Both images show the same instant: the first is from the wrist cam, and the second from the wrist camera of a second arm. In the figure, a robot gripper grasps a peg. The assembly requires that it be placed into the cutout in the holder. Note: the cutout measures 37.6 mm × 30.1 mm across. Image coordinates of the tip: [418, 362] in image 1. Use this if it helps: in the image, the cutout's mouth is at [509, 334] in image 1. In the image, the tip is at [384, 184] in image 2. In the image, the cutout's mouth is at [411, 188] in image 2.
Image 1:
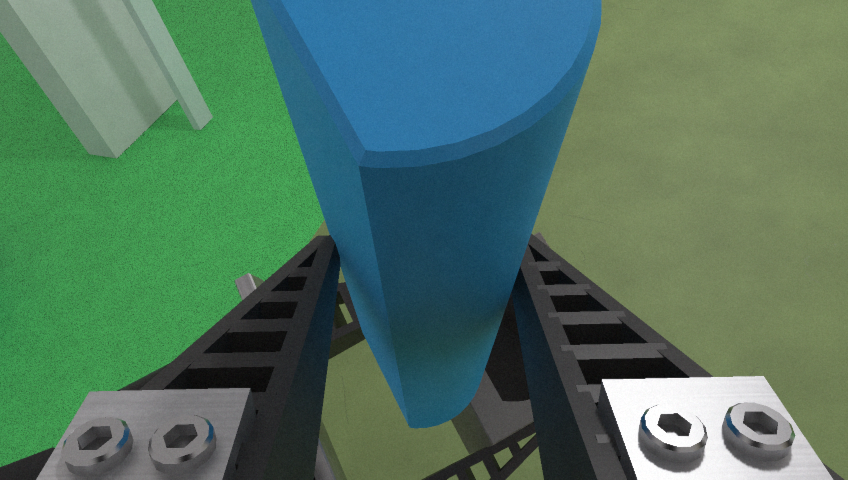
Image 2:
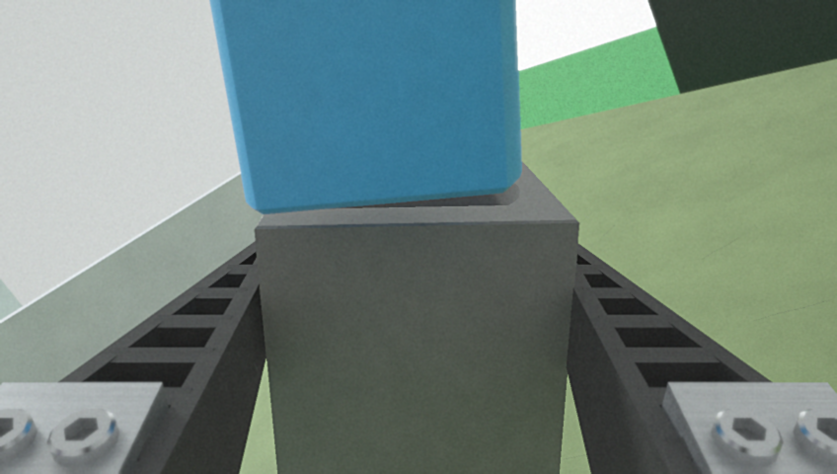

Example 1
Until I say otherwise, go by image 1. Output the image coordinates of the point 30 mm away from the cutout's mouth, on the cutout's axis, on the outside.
[528, 309]

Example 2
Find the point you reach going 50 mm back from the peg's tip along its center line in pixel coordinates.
[414, 302]

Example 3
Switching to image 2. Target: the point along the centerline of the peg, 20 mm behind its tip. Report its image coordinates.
[367, 19]

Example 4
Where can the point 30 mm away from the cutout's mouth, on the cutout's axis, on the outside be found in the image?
[409, 4]

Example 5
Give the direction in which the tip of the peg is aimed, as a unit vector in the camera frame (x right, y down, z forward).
[0.09, 0.94, 0.33]

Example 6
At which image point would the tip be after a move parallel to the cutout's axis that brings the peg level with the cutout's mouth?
[386, 242]

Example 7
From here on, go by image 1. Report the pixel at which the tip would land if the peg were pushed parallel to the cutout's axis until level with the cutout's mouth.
[417, 367]

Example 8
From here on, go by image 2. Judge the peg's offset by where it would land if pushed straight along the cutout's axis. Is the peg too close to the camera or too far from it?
Too close

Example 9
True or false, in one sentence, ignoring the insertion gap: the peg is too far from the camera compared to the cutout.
False, it is not too far from the camera.

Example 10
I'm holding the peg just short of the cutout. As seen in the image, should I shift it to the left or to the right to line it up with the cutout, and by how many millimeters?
To the right, 3.9 mm

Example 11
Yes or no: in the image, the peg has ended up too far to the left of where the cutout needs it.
Yes

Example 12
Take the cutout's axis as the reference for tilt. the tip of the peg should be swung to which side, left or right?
left

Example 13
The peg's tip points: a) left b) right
b

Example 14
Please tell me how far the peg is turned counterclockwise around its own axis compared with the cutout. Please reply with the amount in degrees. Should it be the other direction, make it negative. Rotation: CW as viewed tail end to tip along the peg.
-1

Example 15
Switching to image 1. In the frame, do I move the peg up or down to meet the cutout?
up

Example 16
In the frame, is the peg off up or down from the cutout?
down
